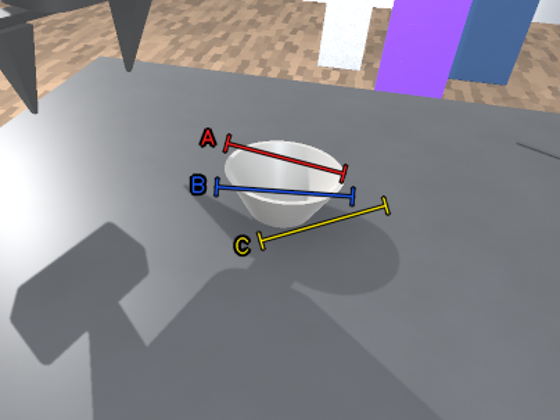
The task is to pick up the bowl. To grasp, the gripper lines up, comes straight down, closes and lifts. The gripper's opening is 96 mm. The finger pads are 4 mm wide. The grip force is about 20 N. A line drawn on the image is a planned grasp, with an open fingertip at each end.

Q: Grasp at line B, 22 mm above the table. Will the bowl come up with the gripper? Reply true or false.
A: true
